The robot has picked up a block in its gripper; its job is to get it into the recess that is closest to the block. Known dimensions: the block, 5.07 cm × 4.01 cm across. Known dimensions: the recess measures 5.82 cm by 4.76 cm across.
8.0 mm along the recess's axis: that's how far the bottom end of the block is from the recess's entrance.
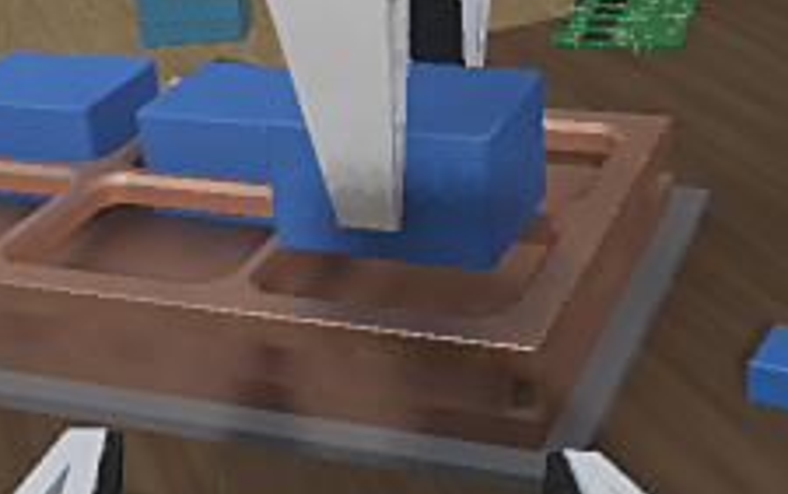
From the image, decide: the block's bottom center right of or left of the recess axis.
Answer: Right
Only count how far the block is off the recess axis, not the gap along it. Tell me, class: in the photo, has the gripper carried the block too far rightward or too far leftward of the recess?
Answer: It has carried it too far rightward.
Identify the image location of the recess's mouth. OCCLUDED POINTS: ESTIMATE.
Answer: (409, 251)
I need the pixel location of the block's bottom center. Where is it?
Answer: (414, 220)
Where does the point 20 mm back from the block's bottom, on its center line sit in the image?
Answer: (407, 137)
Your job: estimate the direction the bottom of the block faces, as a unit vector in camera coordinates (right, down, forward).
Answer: [0.07, 0.91, 0.42]
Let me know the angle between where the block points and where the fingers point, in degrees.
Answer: 0°
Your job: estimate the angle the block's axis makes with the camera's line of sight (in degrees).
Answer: 65°
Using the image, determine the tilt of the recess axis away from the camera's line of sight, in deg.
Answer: 63°
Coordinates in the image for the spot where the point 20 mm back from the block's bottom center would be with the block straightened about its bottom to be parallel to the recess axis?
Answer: (407, 137)
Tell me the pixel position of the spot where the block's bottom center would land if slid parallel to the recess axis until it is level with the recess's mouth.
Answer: (417, 252)
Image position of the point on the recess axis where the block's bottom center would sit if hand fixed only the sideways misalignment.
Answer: (407, 219)
